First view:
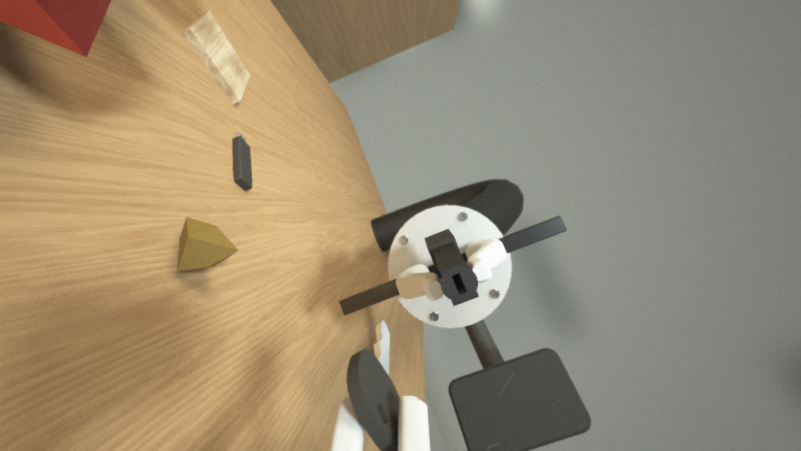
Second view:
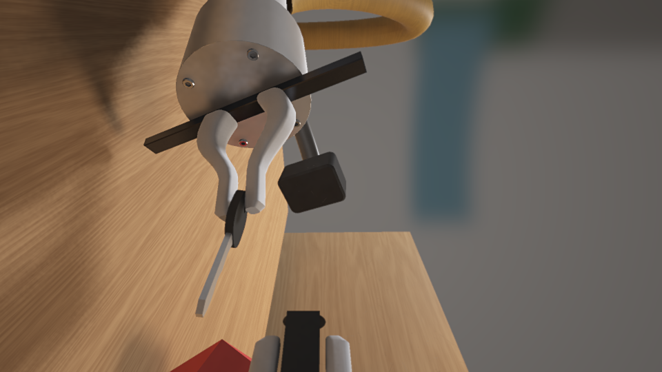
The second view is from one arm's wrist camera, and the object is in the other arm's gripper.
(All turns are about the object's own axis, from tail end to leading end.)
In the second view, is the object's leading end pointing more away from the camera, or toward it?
Toward

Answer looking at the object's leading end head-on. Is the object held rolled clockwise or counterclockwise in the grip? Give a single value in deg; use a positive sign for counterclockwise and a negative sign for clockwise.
-30

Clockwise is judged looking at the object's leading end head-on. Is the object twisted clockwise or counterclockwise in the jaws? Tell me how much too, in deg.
30 degrees clockwise

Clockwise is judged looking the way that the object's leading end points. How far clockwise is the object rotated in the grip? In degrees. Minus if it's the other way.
-30

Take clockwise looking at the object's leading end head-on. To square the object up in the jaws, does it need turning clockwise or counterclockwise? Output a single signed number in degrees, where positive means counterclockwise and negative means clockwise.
30
